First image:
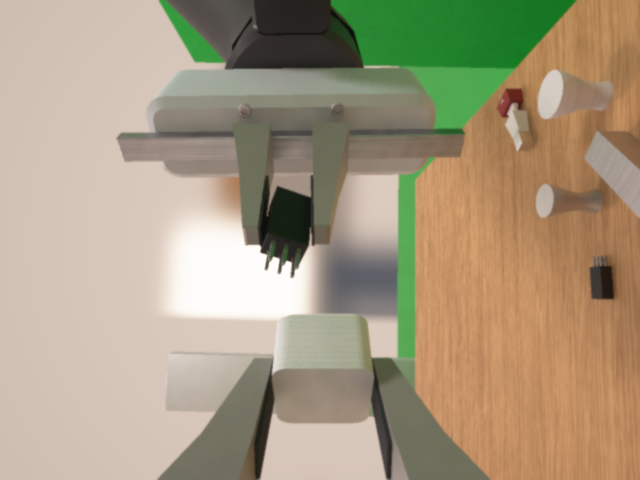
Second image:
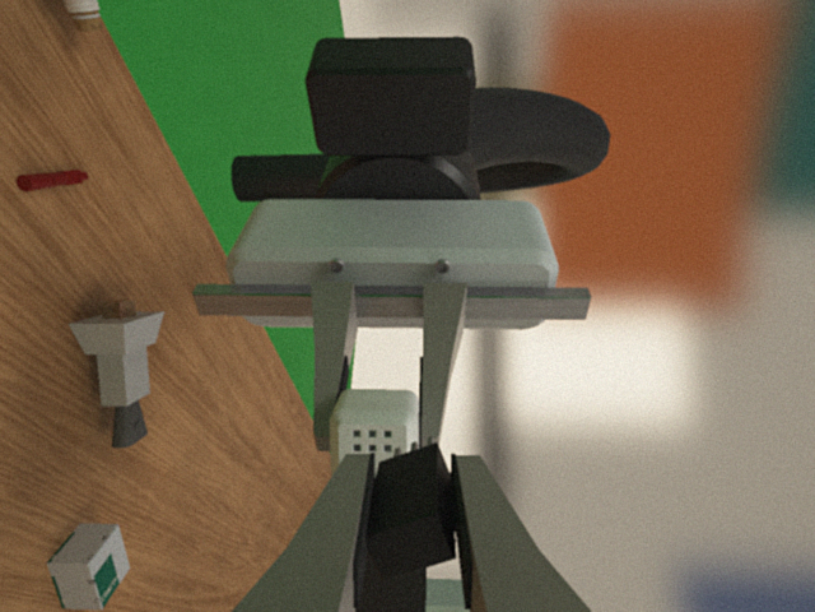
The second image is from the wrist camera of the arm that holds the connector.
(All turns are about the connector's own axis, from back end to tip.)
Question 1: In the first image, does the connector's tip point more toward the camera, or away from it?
toward

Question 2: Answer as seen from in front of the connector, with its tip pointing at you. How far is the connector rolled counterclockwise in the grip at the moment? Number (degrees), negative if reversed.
-22

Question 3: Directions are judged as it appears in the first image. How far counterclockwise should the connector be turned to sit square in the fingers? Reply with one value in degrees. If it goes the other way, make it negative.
22

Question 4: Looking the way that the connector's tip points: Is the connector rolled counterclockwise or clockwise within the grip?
counterclockwise

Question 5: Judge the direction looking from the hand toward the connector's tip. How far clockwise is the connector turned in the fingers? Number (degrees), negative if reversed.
-22
